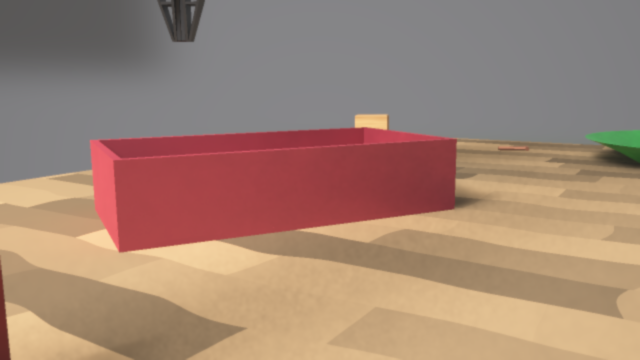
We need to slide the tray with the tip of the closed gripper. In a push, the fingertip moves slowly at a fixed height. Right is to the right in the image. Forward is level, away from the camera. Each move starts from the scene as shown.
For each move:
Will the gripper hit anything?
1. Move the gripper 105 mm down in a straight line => Yes
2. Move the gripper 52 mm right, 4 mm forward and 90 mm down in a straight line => No
